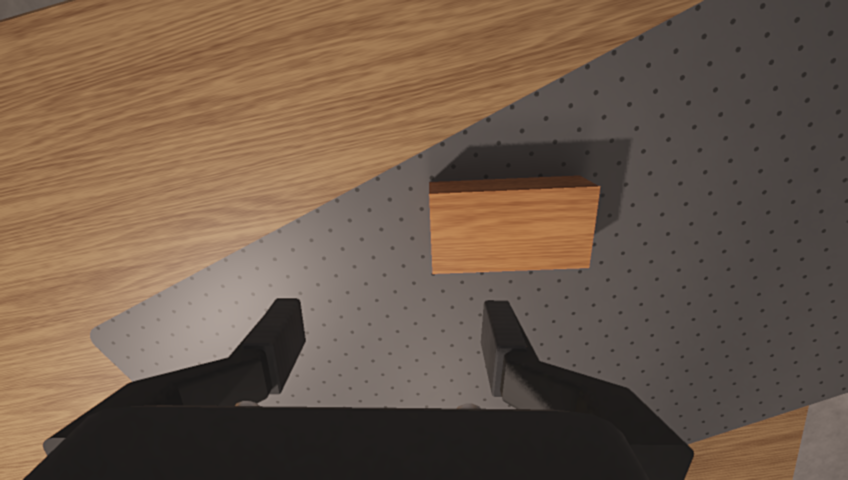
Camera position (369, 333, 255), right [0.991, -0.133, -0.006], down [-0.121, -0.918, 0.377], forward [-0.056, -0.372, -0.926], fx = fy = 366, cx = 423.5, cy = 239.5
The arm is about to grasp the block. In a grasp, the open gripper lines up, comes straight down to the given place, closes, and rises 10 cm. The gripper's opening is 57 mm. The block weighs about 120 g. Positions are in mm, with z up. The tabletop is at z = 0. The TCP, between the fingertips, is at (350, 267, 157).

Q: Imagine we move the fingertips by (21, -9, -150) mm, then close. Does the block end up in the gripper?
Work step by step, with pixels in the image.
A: Open fingertips: (402, 205) and (483, 206)
Their height above the table: 8 mm
Way in: a finger hits the block at (490, 205).
Answer: No.

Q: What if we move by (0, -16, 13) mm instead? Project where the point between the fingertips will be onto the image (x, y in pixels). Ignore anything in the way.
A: (397, 391)

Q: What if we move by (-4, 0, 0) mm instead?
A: (380, 323)

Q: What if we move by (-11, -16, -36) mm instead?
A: (380, 306)

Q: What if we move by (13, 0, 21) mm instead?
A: (435, 362)

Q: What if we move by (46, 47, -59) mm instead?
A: (495, 133)

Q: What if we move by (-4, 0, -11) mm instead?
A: (385, 305)

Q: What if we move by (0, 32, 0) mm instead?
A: (375, 227)

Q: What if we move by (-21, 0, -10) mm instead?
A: (335, 312)
